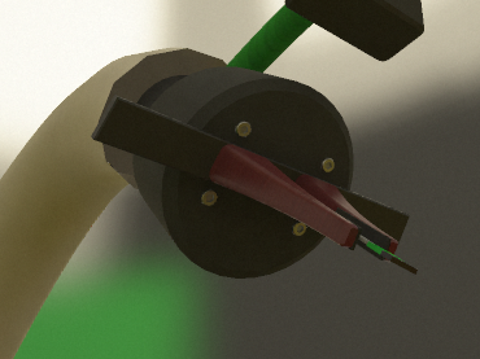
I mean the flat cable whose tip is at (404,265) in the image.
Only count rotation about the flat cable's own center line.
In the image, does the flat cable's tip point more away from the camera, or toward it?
toward
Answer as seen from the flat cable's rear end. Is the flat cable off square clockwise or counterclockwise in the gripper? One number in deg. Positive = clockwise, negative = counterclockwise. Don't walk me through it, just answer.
-7
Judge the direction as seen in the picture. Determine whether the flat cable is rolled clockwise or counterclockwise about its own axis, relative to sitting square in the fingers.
clockwise
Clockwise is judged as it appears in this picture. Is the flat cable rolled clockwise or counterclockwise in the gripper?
clockwise
